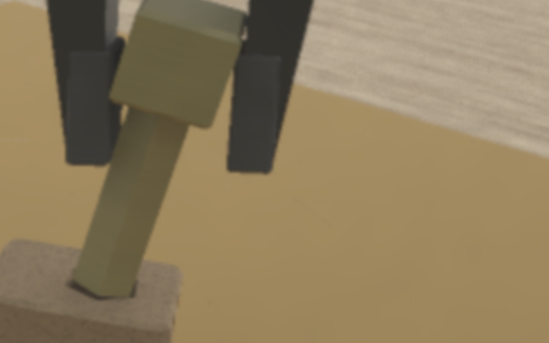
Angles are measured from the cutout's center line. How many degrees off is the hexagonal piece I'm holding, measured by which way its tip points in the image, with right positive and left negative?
-9°
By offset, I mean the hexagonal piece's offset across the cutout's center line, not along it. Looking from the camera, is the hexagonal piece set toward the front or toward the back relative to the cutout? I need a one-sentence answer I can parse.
It is set toward the front.
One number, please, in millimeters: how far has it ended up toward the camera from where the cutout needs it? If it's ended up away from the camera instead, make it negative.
+2.7 mm
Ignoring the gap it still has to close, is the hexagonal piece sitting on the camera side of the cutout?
Yes
